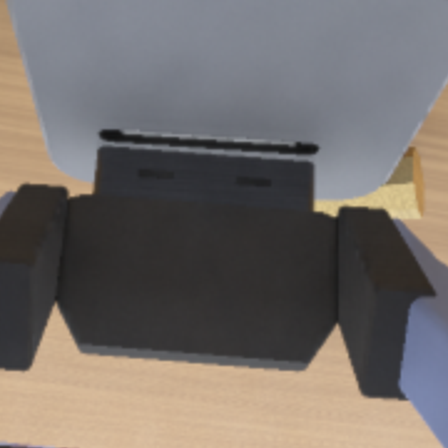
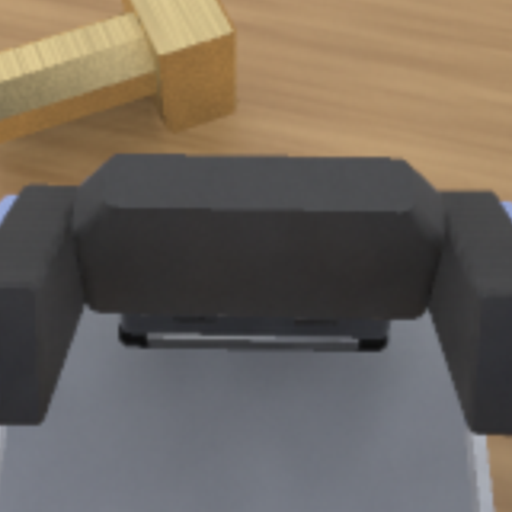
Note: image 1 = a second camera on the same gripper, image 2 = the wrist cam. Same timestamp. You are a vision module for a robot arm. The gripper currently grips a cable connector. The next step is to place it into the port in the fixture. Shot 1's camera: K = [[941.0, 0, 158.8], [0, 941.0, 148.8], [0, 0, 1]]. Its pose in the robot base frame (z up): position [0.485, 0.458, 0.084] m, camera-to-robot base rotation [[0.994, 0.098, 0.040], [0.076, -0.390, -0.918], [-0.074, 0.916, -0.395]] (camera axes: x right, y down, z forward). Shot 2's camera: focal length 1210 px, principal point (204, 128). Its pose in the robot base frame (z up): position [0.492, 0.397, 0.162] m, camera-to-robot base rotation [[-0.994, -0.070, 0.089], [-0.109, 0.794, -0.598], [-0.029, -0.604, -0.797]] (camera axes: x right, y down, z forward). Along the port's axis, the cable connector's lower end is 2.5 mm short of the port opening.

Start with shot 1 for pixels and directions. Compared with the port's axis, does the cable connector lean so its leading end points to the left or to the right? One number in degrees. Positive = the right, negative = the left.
0.4

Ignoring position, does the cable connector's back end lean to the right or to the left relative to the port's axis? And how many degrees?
0.4° left

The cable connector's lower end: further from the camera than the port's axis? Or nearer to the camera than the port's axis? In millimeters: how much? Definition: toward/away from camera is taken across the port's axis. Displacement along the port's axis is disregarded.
0 mm
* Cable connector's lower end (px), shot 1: (205, 157)
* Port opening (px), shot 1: (208, 142)
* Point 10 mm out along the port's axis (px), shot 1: (204, 204)
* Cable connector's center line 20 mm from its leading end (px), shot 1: (197, 286)
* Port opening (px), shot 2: (252, 332)
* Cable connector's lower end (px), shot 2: (254, 322)
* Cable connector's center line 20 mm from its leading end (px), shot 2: (256, 235)
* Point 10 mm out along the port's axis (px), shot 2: (252, 292)
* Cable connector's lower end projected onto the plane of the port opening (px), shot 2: (254, 331)
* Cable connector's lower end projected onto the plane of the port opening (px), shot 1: (206, 142)

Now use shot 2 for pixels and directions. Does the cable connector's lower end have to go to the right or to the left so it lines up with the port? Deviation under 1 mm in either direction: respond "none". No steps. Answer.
none
